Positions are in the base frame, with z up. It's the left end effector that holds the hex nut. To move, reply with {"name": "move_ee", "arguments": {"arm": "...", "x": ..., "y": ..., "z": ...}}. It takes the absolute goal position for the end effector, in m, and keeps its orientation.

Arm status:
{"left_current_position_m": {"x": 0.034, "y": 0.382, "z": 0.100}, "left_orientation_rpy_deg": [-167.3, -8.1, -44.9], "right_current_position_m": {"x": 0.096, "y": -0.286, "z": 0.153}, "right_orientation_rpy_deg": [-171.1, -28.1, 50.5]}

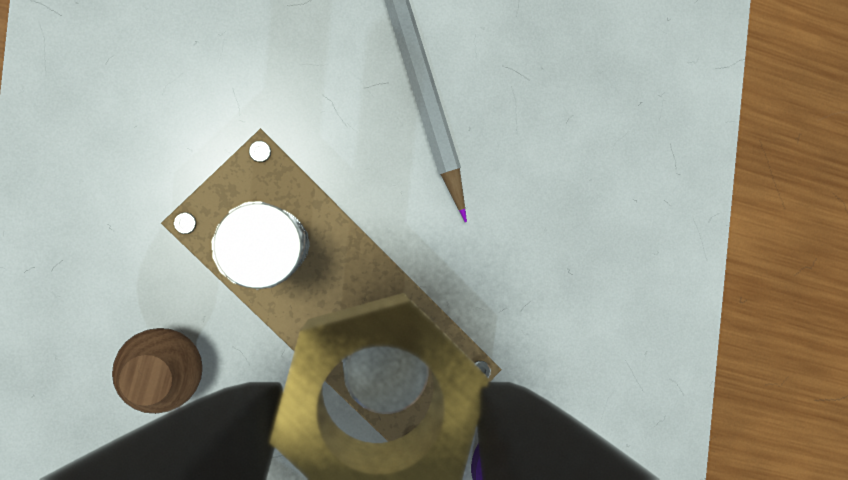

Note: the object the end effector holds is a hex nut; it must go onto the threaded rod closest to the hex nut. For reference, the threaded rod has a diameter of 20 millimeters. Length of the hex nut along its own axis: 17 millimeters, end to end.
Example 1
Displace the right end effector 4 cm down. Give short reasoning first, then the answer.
Now at {"x": 0.096, "y": -0.286, "z": 0.153}
Move by {"x": 0.000, "y": 0.000, "z": -0.040}
x: 0.096 + 0.000 = 0.096
y: -0.286 + 0.000 = -0.286
z: 0.153 - 0.040 = 0.113
Answer: {"name": "move_ee", "arguments": {"arm": "right", "x": 0.096, "y": -0.286, "z": 0.113}}
